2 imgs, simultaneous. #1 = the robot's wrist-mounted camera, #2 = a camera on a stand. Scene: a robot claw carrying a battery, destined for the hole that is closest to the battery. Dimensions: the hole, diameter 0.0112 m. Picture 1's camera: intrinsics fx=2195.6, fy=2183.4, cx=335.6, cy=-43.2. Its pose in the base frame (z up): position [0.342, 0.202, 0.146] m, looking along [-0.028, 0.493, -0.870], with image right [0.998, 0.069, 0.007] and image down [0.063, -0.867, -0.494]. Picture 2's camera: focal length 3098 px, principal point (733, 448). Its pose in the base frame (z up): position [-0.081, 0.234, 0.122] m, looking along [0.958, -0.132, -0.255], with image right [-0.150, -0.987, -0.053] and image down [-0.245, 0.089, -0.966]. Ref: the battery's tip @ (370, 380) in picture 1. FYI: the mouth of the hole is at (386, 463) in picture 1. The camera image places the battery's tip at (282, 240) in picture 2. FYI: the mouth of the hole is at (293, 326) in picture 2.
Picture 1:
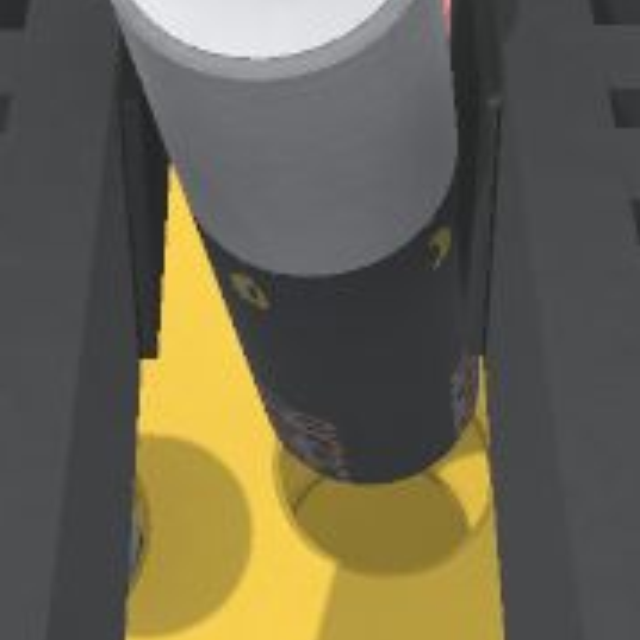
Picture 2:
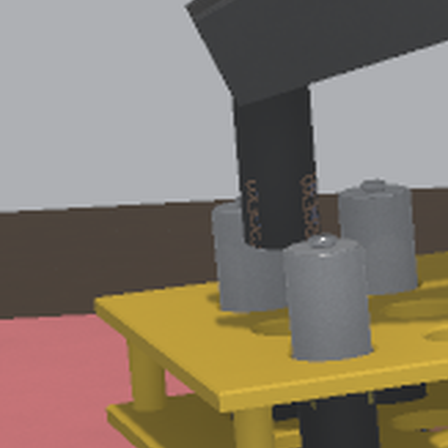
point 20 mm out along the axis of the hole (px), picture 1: (398, 334)
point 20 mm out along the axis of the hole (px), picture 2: (280, 184)
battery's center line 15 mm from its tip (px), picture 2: (274, 134)
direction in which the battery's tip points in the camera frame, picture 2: [0.03, 0.94, 0.34]
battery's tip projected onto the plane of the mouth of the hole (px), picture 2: (291, 327)
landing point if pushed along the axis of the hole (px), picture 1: (366, 455)
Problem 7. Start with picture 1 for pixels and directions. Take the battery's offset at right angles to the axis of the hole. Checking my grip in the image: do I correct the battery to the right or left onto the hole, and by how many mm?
Right, 1.1 mm
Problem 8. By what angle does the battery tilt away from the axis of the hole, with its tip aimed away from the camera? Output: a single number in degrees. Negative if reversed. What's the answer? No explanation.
+0.6
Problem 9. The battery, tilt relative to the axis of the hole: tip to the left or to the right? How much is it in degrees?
right, 5.4°
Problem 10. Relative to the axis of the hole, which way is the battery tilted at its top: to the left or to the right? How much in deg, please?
left, 5.4°
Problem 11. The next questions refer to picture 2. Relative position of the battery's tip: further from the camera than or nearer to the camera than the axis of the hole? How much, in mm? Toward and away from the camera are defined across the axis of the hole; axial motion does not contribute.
nearer, 1.1 mm
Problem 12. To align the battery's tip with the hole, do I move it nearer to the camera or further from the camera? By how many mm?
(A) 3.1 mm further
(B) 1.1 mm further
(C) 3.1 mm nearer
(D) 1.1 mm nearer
B
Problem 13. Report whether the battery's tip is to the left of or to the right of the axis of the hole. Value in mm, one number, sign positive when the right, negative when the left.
-0.4
